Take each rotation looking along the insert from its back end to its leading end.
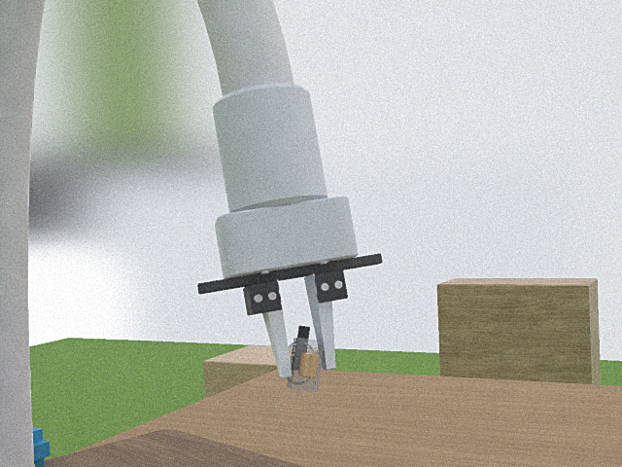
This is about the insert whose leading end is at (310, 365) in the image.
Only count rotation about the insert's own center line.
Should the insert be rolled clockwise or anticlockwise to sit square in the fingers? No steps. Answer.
clockwise

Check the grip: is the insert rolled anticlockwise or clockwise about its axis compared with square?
anticlockwise
